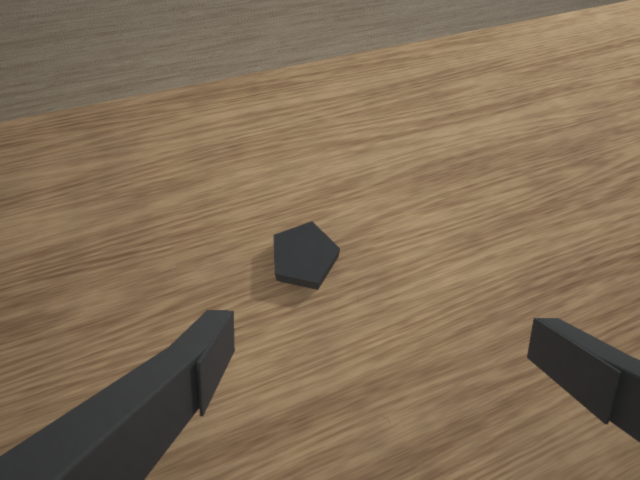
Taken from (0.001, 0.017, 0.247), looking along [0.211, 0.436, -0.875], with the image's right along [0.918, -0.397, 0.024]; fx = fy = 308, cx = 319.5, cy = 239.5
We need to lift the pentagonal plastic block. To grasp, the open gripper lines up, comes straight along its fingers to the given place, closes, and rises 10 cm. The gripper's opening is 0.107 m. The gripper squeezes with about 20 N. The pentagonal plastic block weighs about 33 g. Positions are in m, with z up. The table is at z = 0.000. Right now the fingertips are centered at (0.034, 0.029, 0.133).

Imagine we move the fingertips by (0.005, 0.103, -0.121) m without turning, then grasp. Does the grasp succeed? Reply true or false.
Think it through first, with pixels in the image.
Open fingertips: (238, 247) and (363, 250)
Their height above the table: 0.012 m
Way in: clear.
The fingers overlap it by 0.012 m from their tips.
Width at the pads: 0.056 m
Once gripped, the pads press on it about 5° from head-on.
Weight: about 33 g
Center of mass: (304, 255)
The pads can hold that.
Answer: true
